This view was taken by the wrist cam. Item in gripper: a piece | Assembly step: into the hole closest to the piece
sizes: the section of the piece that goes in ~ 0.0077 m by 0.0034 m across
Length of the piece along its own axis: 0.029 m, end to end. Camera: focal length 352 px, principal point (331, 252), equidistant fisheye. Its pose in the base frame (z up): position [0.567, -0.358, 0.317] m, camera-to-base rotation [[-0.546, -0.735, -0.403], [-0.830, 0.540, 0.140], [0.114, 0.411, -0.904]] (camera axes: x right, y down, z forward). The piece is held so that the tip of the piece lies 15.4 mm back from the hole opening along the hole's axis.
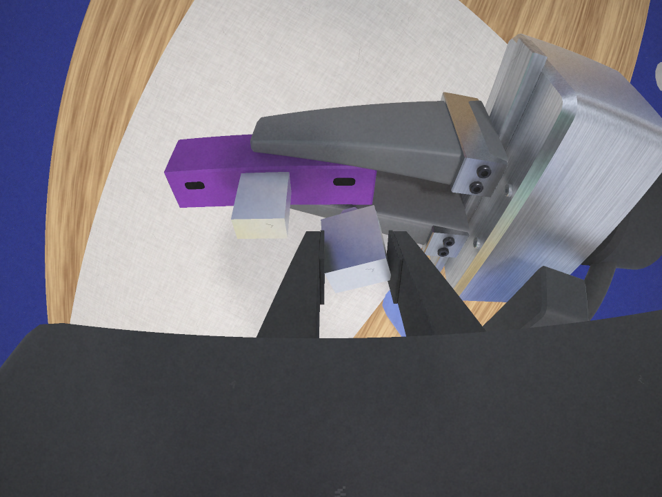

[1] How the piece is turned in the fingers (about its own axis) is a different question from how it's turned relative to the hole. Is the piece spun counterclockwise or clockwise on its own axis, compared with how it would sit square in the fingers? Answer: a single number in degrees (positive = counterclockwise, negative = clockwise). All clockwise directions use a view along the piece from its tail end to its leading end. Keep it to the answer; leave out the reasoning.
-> +17.7
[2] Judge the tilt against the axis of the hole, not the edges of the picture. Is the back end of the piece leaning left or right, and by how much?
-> Right, 3.8°
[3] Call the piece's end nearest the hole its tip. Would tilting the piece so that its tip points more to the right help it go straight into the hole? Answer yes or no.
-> yes
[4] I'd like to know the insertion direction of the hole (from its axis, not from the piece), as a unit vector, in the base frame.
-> [0.38, -0.36, -0.85]
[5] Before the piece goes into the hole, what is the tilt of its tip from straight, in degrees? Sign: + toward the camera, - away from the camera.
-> -6.4°
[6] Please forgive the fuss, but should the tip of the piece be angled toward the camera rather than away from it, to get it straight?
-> Yes
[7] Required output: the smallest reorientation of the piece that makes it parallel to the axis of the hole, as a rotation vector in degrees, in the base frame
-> [-6, -4, -1]
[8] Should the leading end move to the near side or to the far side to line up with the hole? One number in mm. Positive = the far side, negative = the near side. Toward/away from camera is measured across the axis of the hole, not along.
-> +1
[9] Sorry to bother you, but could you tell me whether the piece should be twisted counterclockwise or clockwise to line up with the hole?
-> Clockwise
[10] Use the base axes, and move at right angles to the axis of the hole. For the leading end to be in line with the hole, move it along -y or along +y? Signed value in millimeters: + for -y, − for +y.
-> -1
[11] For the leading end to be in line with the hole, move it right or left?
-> Left
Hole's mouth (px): (344, 181)
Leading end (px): (349, 210)
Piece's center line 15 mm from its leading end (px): (354, 241)
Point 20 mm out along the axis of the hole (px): (346, 221)
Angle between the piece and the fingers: 20.5°
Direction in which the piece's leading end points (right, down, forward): [-0.07, -0.75, 0.65]
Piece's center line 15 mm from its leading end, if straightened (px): (351, 245)
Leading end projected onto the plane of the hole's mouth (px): (347, 180)
